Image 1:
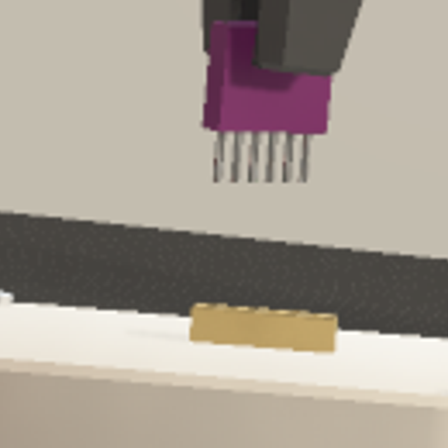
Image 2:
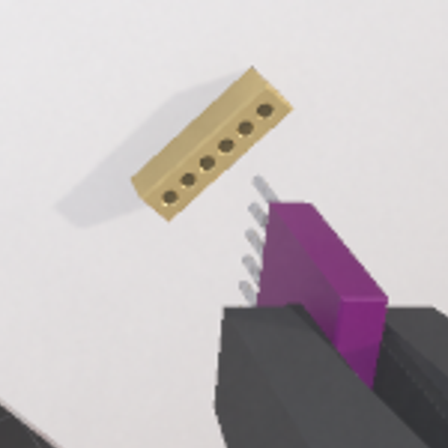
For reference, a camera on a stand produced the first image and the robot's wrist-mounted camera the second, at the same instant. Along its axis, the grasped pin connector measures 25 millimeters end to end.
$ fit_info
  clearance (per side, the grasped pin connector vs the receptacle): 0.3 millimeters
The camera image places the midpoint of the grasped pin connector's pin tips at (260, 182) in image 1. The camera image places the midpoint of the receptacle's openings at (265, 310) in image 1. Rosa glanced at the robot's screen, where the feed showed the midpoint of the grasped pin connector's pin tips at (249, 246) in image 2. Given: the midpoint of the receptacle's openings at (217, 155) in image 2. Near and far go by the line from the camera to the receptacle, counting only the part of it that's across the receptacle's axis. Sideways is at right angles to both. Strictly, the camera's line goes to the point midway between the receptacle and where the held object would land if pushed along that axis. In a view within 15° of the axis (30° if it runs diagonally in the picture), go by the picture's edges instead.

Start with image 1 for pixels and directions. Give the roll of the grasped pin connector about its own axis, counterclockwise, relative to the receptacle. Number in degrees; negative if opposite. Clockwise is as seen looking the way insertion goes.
41
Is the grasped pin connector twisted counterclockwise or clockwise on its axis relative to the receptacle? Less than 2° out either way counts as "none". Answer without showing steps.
counterclockwise
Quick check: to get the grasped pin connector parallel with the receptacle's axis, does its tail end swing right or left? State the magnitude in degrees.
0°
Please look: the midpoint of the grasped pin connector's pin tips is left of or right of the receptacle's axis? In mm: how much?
left, 2.7 mm
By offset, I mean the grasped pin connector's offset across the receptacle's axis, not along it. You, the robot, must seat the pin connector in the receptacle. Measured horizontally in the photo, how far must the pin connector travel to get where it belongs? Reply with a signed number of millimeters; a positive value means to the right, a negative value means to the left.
+2.7 mm
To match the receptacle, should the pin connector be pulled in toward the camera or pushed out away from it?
Pulled in
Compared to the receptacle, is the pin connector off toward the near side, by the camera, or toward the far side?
Toward the far side, 1.2 mm.
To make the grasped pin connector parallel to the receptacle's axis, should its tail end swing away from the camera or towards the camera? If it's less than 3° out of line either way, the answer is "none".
none
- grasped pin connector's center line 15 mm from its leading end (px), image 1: (268, 89)
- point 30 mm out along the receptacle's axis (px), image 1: (282, 122)
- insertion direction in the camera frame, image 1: [-0.09, 1.00, -0.04]
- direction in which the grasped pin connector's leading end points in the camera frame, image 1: [-0.09, 1.00, -0.01]
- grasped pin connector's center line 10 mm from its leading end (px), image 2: (283, 298)
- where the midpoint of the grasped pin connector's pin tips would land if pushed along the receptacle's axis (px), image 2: (196, 163)
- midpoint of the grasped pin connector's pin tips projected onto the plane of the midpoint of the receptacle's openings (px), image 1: (249, 308)
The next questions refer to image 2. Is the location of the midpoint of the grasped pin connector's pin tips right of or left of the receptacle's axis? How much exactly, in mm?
left, 2.9 mm
